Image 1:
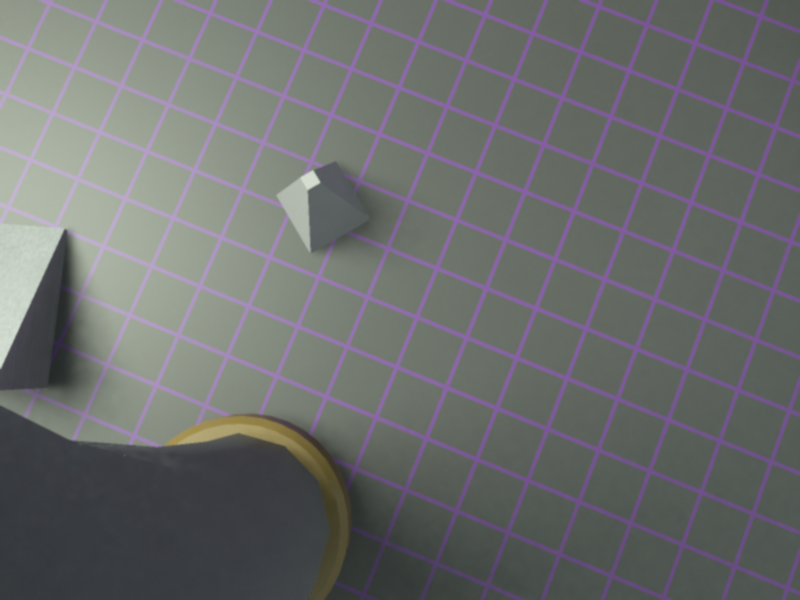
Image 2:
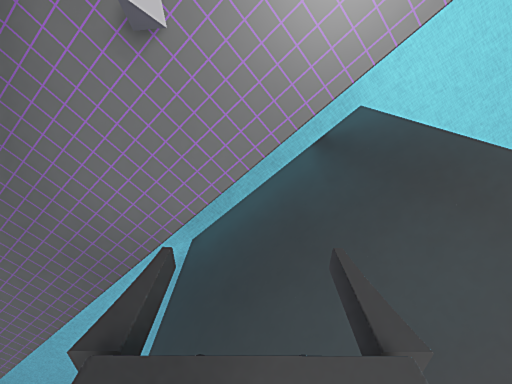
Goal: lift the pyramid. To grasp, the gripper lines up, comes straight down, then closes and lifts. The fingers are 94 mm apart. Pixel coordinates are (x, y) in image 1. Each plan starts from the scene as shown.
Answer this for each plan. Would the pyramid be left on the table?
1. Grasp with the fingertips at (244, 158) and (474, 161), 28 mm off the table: Yes.
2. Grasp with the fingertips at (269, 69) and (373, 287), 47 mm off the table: Yes.
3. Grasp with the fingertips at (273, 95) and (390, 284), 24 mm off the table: No.
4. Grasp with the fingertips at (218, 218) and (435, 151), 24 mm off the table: No.
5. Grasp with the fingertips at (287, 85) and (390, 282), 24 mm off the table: No.
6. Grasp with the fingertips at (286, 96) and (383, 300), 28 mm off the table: No.
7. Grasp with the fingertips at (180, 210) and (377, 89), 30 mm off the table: Yes.
